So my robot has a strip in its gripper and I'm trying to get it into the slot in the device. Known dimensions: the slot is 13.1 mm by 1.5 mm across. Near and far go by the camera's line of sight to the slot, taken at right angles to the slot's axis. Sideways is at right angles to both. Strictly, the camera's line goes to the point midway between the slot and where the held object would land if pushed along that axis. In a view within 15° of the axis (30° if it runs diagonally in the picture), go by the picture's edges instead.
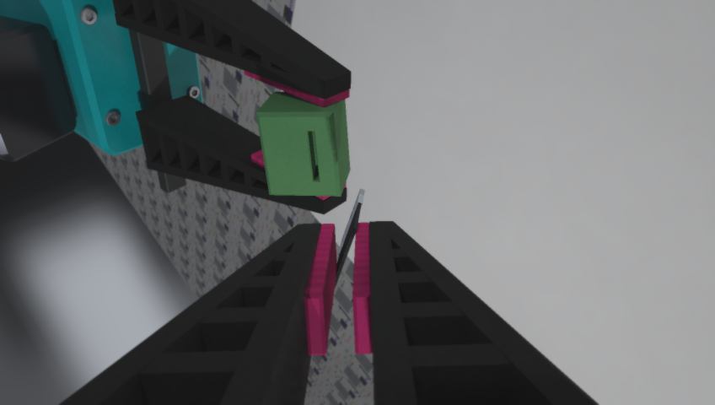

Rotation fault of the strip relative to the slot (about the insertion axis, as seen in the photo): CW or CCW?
CW

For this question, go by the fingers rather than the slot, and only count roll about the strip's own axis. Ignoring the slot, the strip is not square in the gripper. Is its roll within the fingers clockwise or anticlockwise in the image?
Clockwise

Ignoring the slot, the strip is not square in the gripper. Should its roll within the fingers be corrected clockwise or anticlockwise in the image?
Anticlockwise

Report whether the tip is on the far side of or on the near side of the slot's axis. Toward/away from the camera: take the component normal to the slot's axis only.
Far side

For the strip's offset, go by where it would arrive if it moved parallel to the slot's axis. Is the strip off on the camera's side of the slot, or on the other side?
the other side

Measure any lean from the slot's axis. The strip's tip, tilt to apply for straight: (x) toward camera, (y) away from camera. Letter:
x

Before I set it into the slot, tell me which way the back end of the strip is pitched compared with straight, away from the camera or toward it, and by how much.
Toward the camera by 14°
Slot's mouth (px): [313, 157]
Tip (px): [353, 214]
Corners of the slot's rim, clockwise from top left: [307, 131], [313, 131], [319, 181], [313, 180]
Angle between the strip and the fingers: 3°
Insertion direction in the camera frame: [0.15, -0.50, 0.85]
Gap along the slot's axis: 14.7 mm
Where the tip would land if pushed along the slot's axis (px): [362, 183]
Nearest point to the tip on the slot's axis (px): [298, 185]
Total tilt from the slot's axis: 14°
